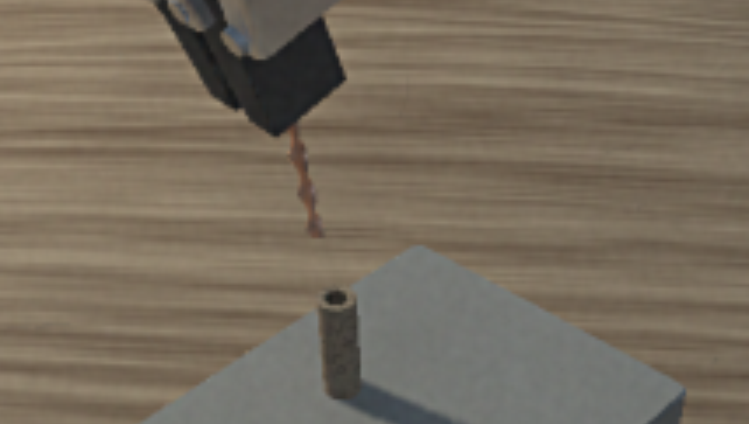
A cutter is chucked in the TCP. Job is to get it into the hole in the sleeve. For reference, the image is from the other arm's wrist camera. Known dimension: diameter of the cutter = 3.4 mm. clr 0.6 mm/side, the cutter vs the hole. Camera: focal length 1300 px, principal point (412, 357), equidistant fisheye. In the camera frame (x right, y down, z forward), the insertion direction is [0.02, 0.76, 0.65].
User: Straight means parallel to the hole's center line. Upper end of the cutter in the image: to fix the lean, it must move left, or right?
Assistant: right
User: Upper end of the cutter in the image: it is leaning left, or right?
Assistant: left
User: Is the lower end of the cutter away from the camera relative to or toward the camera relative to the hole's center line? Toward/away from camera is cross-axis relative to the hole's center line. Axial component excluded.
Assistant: toward
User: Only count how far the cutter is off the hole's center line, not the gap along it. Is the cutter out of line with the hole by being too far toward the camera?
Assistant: Yes
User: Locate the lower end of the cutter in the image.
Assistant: (316, 235)
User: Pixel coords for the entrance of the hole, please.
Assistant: (336, 297)
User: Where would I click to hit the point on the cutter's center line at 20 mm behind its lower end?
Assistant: (297, 149)
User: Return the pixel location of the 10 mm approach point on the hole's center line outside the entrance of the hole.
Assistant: (333, 257)
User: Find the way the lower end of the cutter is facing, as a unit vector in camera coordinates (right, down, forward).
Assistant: [0.12, 0.70, 0.70]
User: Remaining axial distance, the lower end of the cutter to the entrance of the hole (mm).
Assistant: 18.6 mm
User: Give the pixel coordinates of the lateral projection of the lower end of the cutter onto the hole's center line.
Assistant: (331, 220)
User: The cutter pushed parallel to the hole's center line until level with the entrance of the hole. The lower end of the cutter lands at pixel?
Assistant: (322, 313)
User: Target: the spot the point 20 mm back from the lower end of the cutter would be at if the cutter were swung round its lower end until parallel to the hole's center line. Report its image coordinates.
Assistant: (309, 144)
